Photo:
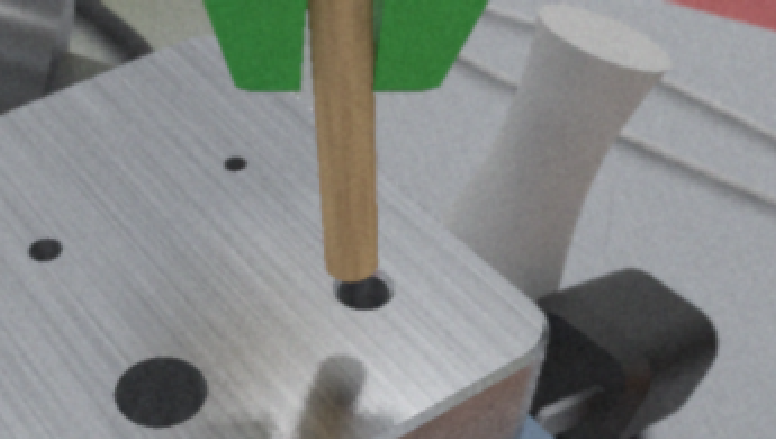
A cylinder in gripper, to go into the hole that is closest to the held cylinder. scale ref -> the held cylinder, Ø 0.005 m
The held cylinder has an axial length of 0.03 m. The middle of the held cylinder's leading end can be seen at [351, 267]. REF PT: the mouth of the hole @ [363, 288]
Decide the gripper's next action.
Tilt the cylinder's rear end 5 deg right and 4 deg to the near side, pivoting on its leading end. Move the cylinder 1.3 mm right and 6.8 mm to the far side. Then push it straight in.
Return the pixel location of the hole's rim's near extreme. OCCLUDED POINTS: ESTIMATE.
[362, 307]
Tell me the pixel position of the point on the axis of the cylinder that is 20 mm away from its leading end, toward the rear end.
[342, 64]
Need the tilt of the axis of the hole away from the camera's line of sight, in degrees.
46 deg
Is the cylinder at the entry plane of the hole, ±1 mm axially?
no
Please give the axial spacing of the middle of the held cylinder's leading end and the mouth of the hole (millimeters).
9.1 mm
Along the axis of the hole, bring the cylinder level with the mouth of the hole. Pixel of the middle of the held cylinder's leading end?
[347, 335]
